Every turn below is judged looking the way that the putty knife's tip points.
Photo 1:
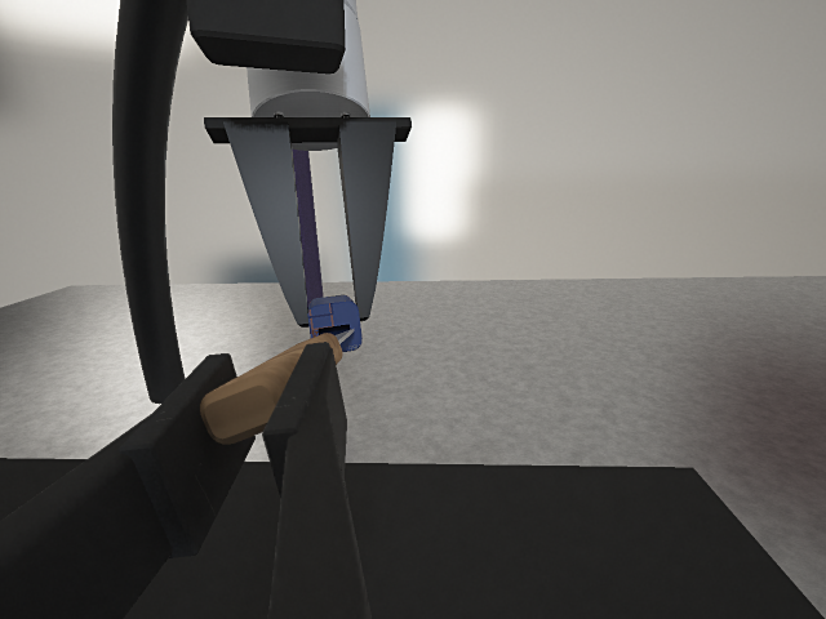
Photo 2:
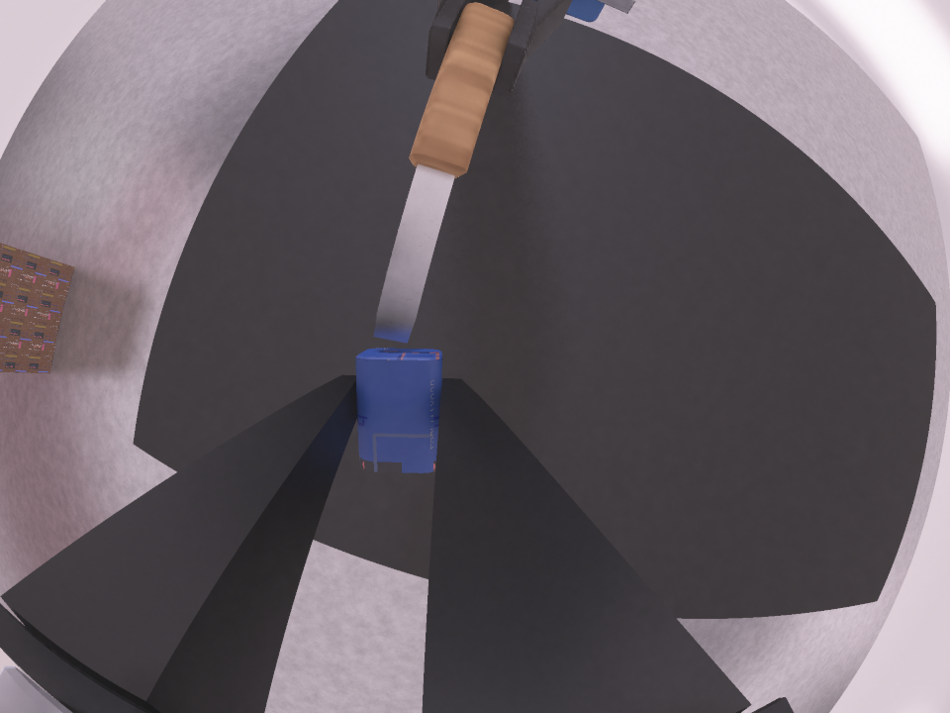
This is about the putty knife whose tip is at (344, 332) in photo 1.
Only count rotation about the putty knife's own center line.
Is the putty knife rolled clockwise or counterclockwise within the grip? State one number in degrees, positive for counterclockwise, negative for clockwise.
15
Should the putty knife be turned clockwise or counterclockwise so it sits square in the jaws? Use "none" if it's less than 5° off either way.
clockwise
